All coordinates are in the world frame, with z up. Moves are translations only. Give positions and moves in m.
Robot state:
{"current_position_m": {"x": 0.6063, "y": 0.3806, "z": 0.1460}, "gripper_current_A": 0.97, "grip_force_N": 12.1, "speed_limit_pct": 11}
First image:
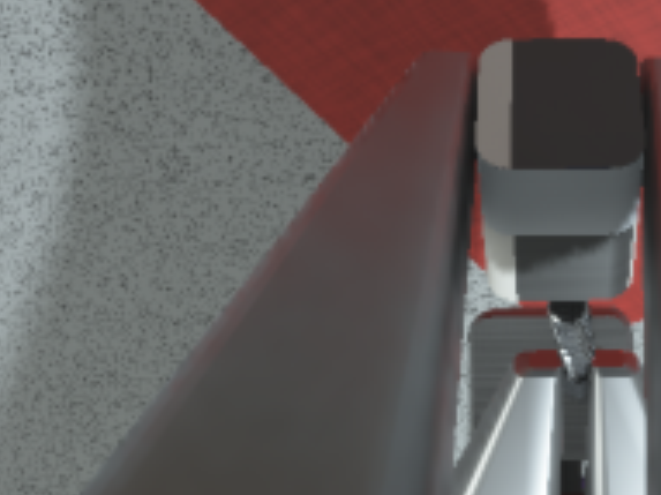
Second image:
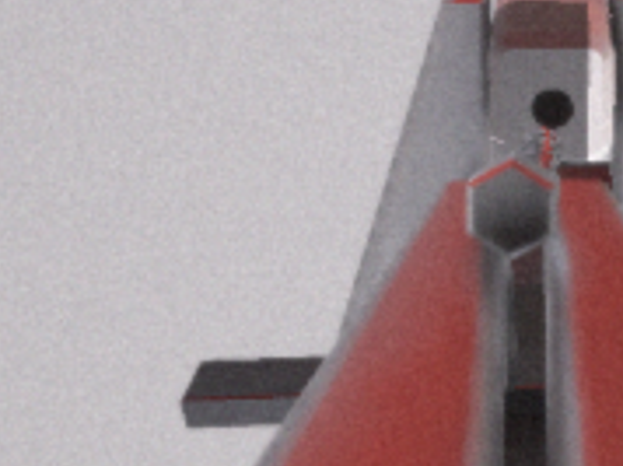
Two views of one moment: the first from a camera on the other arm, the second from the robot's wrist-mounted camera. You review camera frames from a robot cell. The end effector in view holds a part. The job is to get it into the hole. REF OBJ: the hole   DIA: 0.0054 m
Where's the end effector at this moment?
{"x": 0.6063, "y": 0.3806, "z": 0.1460}
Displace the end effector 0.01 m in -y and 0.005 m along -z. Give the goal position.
{"x": 0.6063, "y": 0.3706, "z": 0.1410}
